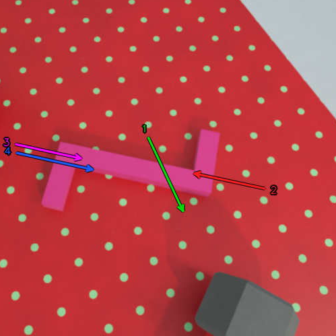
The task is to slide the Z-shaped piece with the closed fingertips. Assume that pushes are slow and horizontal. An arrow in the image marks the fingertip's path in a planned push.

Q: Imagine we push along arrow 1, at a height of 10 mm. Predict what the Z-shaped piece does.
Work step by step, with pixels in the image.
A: The push goes from (148, 137) to (182, 210).
In the image, it goes mostly down.
The center of mass is at (133, 169).
The push's line passes right of the center of mass.
Pushing down, right of the center of mass, turns it clockwise.
Answer: It slides, and turns clockwise by about 25° (seen from above).
